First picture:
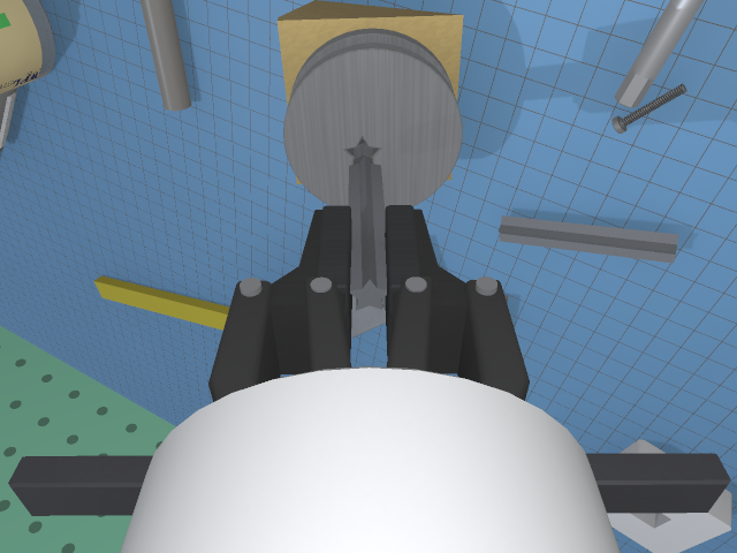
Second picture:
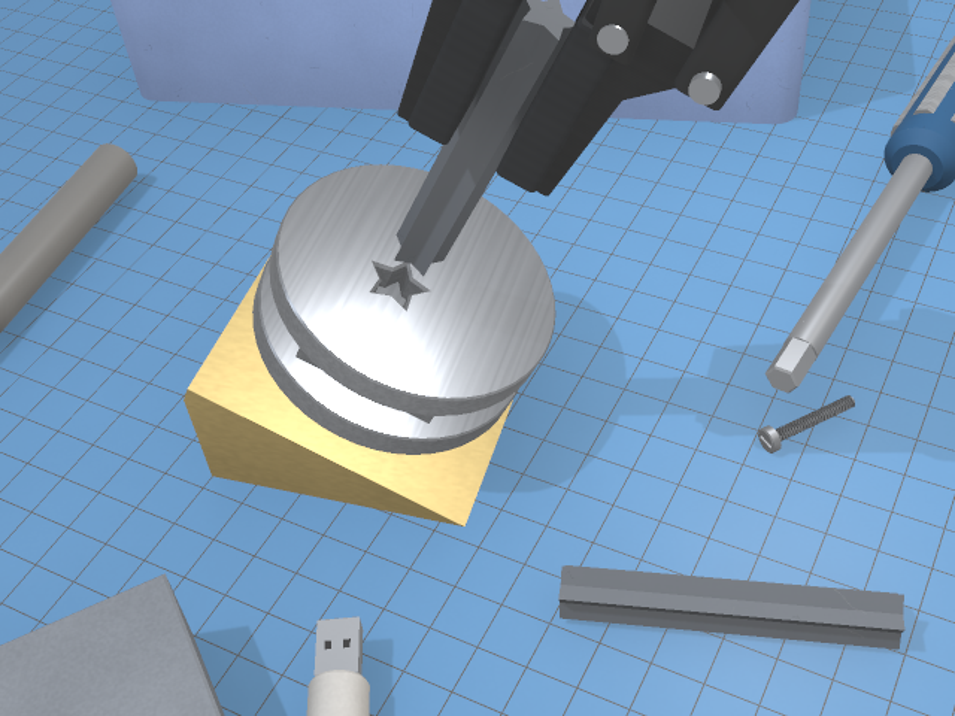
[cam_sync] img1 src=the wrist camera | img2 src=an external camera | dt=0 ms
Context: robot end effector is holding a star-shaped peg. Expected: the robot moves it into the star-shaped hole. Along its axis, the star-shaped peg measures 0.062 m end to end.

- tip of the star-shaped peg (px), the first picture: (365, 170)
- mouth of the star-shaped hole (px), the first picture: (362, 154)
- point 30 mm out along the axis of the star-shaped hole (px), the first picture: (362, 201)
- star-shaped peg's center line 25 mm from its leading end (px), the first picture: (366, 212)
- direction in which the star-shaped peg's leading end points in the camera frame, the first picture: [-0.02, -0.64, 0.77]
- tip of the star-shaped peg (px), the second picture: (416, 253)
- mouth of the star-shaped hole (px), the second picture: (397, 283)
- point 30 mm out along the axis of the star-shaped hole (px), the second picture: (448, 184)
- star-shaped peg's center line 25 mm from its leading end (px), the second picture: (463, 170)
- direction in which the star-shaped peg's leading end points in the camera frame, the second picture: [-0.37, 0.54, 0.76]
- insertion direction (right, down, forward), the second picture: [-0.36, 0.55, 0.75]
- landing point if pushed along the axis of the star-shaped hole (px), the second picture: (400, 285)
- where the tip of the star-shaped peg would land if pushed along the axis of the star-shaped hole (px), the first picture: (365, 155)
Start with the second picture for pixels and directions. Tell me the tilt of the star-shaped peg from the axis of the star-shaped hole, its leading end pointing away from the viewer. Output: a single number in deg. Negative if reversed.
1
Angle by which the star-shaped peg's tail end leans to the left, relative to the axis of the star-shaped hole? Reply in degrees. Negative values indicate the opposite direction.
-1
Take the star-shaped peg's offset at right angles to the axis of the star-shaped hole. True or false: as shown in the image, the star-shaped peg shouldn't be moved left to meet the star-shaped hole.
False
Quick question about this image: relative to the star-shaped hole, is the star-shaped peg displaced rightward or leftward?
It's displaced rightward.
